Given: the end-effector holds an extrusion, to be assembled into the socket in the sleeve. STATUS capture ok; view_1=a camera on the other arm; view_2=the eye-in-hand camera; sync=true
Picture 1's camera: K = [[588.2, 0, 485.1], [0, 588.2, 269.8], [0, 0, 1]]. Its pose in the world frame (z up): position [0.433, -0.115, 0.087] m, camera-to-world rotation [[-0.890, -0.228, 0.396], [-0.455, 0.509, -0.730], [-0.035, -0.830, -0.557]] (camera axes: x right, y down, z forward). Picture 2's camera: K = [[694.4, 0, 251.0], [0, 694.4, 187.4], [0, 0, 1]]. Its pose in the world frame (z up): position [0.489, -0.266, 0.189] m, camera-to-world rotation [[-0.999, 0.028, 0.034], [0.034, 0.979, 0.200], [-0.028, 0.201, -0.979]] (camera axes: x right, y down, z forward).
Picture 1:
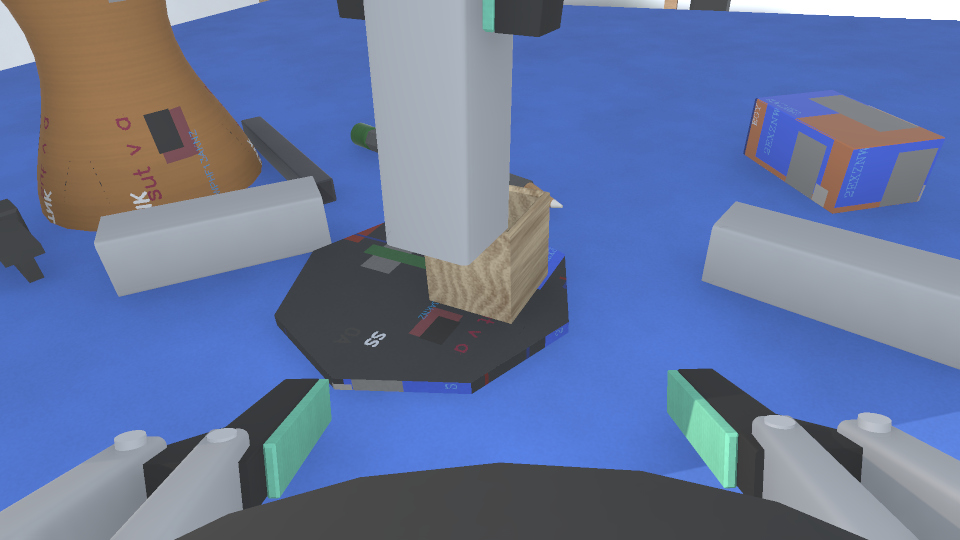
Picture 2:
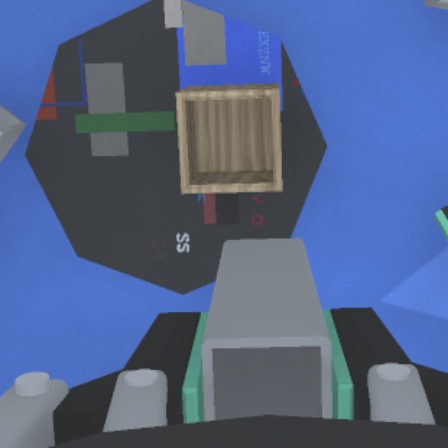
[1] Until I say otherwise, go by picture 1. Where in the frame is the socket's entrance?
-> (486, 203)
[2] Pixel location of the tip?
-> (448, 234)
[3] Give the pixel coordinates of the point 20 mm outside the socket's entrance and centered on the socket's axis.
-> (484, 132)
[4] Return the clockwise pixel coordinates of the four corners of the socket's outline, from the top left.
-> (431, 213), (470, 180), (539, 193), (505, 229)
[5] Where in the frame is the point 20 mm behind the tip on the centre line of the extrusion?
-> (446, 146)
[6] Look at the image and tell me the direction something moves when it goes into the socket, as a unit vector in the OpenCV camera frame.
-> [0.04, 0.83, 0.56]
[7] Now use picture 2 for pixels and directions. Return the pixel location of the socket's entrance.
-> (229, 142)
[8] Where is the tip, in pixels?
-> (264, 277)
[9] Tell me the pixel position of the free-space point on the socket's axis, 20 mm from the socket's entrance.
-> (224, 154)
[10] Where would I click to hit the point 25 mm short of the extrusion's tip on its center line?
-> (265, 310)
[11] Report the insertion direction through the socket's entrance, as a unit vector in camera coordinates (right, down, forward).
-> [0.03, -0.20, 0.98]
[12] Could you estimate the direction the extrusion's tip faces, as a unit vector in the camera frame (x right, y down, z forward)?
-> [0.01, -0.15, 0.99]
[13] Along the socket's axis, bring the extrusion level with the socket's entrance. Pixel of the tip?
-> (264, 265)
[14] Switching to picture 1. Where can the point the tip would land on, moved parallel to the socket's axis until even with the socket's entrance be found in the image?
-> (452, 271)
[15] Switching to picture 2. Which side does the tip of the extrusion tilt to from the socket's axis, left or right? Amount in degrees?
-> 1° left
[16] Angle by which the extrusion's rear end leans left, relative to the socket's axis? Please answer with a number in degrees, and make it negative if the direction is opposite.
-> -1
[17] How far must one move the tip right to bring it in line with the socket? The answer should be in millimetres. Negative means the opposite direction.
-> -9
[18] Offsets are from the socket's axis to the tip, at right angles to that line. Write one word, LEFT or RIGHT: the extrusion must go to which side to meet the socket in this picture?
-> LEFT
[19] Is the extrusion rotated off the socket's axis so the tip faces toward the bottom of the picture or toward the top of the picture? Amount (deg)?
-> 3° down
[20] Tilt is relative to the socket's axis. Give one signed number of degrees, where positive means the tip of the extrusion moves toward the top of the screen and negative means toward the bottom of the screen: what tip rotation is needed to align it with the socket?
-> 3
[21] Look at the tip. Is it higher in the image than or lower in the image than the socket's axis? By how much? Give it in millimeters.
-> 33 mm lower
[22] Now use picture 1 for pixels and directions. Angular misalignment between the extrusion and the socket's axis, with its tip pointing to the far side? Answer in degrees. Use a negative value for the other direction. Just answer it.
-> -2
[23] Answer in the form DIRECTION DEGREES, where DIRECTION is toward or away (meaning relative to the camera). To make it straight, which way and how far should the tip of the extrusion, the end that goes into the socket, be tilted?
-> away 2
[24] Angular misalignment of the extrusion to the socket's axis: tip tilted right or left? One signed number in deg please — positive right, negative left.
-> -2
